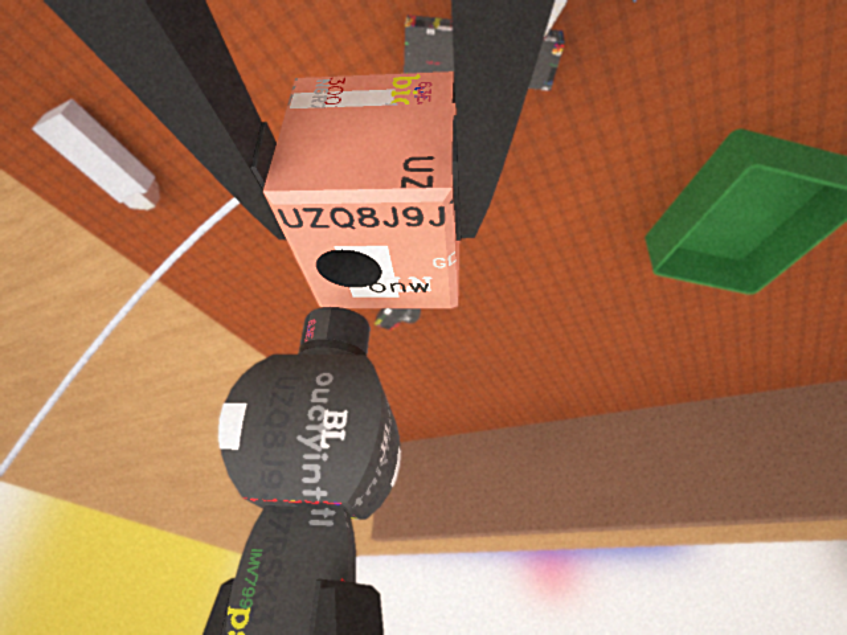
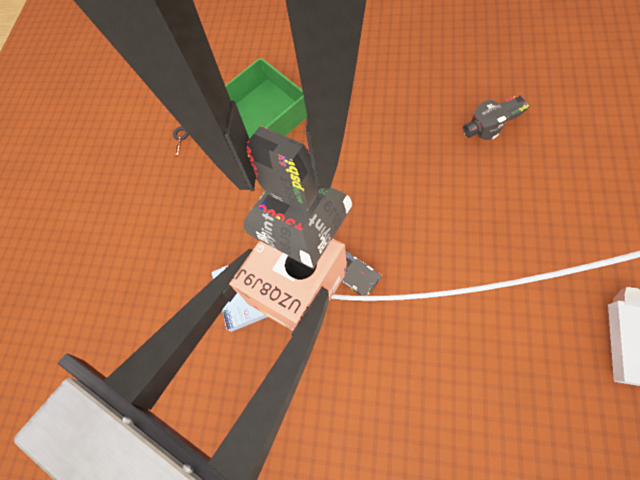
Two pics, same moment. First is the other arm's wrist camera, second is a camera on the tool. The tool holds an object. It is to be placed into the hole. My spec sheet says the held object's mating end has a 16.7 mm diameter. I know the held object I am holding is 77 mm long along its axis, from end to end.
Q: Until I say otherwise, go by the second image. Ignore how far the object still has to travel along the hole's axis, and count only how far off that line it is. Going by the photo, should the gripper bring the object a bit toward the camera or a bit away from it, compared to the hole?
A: A bit toward the camera, 1.9 mm.

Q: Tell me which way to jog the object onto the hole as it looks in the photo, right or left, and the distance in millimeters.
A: Left, 5.9 millimeters

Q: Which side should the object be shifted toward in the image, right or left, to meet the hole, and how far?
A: Left, 5.9 mm
